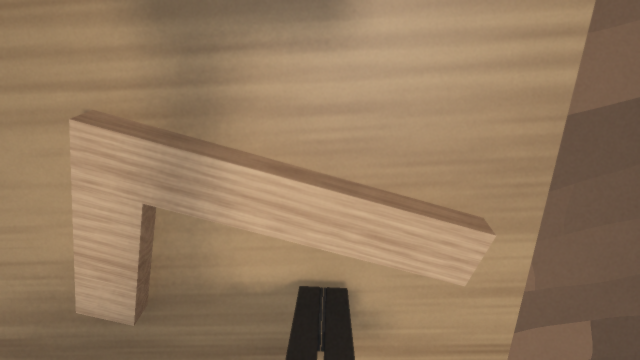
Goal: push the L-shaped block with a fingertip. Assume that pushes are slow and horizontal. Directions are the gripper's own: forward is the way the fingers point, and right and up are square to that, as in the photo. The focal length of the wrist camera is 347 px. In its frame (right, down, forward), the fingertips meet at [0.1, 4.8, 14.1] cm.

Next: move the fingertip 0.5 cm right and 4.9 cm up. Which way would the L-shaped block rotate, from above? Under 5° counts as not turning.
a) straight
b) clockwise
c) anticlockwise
c

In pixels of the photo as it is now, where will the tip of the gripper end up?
[342, 191]

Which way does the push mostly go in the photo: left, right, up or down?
up
